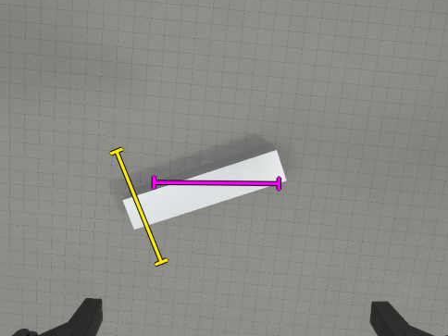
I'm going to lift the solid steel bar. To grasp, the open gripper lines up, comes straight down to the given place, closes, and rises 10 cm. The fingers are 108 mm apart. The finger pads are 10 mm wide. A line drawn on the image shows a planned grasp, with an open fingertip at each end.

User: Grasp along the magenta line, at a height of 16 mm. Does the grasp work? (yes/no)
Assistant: no
